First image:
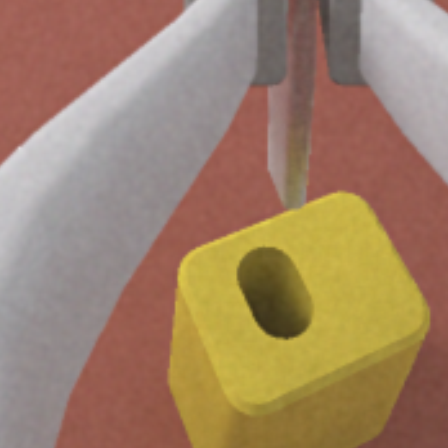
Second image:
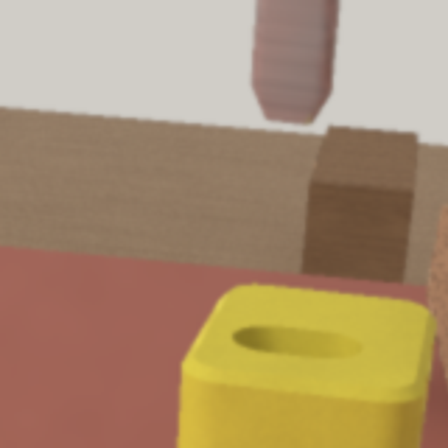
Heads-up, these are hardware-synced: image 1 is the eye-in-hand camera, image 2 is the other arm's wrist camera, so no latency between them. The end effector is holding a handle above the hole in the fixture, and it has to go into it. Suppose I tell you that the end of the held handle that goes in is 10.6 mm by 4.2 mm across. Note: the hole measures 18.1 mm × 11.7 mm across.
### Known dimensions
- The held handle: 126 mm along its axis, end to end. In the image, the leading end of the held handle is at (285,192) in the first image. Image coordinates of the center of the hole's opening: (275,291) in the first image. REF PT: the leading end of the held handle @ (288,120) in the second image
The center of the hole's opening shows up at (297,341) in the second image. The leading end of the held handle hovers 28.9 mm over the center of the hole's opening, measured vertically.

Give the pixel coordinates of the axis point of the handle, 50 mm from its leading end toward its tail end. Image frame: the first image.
(295,19)

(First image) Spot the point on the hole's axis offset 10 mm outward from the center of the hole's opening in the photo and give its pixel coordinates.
(280,265)

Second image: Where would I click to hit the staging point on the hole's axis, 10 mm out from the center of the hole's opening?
(303,269)

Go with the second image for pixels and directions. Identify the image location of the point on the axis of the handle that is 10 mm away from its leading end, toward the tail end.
(295,39)

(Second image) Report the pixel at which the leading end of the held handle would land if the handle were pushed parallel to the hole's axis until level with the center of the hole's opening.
(271,337)

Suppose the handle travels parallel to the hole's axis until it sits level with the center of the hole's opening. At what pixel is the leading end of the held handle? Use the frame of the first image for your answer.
(268,272)

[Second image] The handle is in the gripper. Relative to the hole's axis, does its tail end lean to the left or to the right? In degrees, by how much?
0°

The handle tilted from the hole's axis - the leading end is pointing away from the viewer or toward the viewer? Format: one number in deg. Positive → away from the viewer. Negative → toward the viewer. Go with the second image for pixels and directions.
6

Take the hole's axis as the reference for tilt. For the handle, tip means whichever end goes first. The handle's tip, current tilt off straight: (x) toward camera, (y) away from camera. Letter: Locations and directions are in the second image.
y

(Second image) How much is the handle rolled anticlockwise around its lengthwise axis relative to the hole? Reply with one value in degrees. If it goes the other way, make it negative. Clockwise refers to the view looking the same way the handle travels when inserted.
-5

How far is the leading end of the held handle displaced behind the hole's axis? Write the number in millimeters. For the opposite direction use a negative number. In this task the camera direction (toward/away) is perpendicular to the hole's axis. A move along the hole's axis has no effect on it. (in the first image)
3.2

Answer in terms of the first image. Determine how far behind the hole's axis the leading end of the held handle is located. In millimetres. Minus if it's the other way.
3.2

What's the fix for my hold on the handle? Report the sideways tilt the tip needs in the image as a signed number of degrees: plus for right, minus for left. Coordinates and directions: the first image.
-4°

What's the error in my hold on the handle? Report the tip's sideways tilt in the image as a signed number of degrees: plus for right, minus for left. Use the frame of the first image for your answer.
4°
